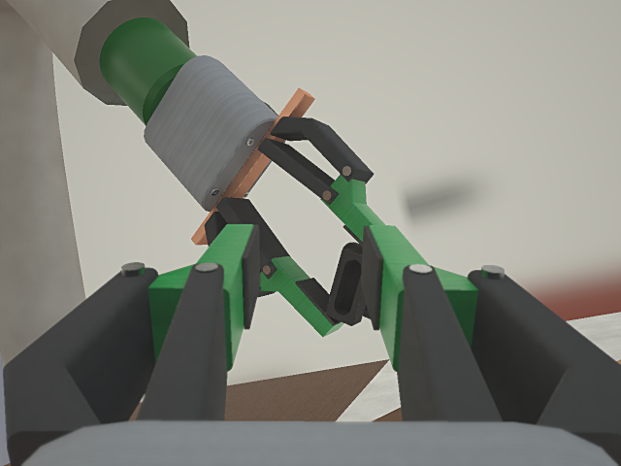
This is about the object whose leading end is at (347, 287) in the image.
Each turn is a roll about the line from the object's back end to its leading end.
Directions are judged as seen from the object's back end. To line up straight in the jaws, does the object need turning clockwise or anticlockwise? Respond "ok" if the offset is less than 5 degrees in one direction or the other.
anticlockwise
